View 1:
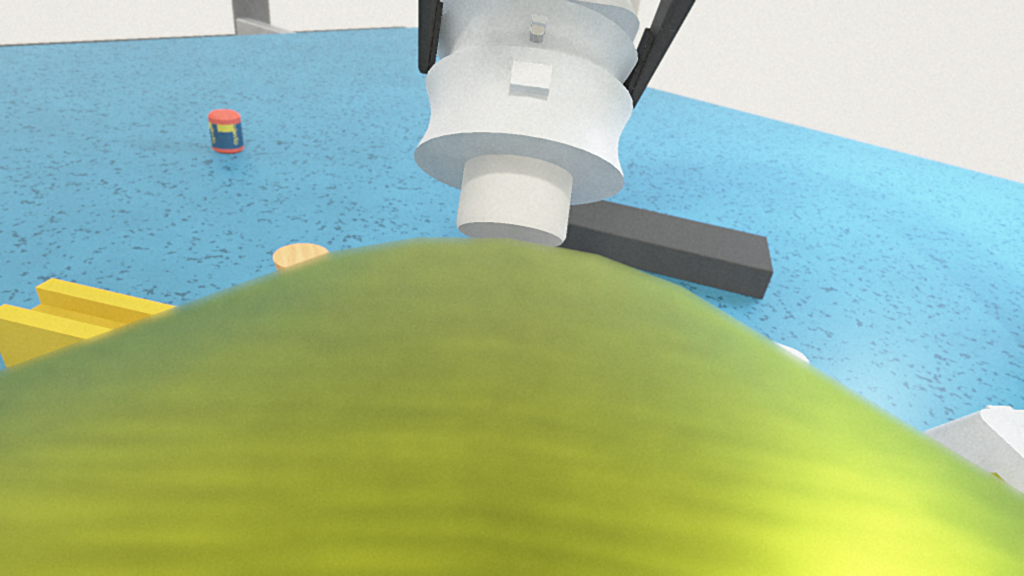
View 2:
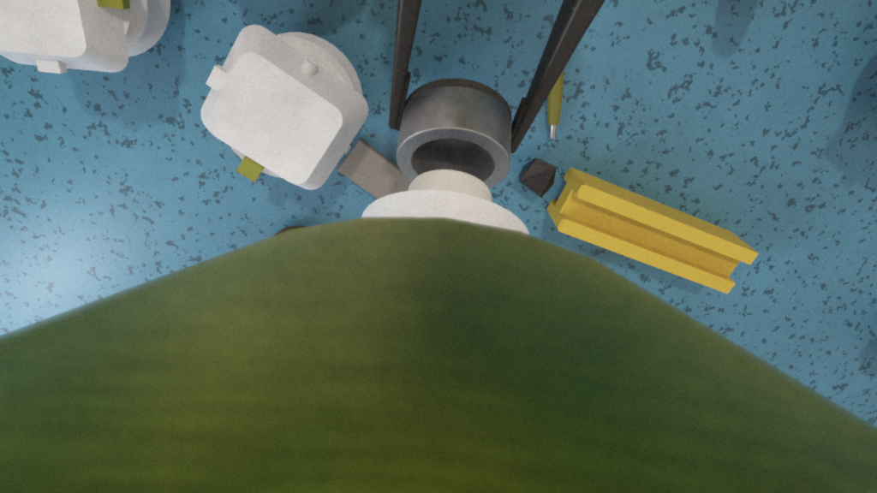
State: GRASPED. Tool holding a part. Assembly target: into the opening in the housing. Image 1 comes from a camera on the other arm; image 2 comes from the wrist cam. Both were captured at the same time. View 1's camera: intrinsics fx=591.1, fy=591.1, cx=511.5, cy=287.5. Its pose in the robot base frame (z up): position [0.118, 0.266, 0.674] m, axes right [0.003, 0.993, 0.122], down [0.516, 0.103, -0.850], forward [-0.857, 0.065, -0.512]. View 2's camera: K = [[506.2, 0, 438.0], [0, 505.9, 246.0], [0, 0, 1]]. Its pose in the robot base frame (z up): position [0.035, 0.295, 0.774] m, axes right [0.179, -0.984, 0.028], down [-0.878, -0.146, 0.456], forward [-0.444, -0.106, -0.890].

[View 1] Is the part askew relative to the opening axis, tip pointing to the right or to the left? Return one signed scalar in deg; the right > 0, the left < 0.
-2

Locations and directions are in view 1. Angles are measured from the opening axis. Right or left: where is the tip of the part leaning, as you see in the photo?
left

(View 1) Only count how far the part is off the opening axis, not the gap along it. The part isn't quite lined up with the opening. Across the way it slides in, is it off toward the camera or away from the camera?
toward
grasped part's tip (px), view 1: (510, 236)
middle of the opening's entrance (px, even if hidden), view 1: (504, 286)
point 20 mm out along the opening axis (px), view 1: (511, 215)
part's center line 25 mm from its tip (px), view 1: (522, 148)
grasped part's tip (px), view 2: (450, 192)
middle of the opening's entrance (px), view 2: (452, 164)
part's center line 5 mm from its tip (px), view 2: (448, 204)
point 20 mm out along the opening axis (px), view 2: (448, 211)
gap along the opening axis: 1.37 cm
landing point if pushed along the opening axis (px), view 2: (453, 161)
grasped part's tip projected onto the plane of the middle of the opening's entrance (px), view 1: (505, 285)

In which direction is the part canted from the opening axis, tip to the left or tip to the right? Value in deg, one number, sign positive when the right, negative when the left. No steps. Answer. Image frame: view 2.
+2
